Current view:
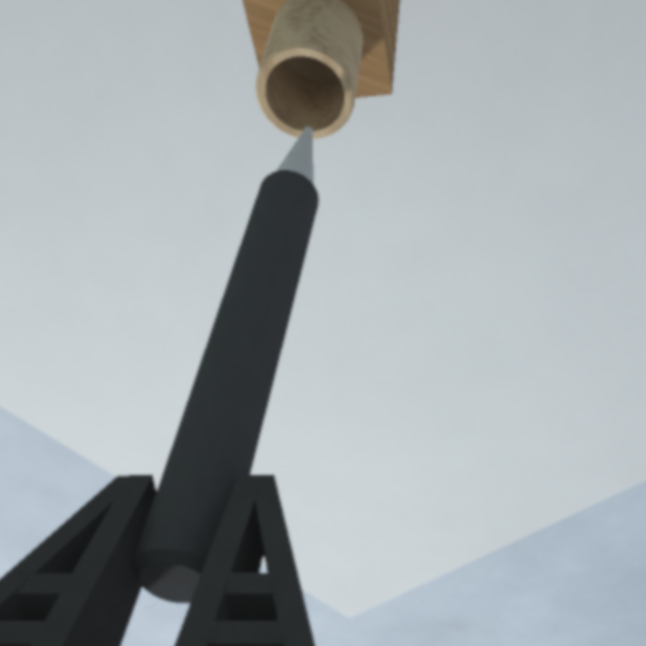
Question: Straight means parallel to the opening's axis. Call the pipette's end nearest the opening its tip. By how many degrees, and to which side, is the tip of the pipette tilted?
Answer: 3° to the right

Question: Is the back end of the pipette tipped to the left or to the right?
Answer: left

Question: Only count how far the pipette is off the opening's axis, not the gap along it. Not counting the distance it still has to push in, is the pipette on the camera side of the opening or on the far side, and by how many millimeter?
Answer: On the far side, 3.9 mm.

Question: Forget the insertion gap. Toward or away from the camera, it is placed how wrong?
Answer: Too far away from the camera

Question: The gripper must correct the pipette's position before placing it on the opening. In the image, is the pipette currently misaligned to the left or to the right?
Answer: To the right

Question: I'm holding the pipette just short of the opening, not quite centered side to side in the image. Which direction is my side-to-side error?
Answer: Rightward.

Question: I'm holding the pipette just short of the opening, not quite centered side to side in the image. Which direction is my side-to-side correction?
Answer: Leftward.
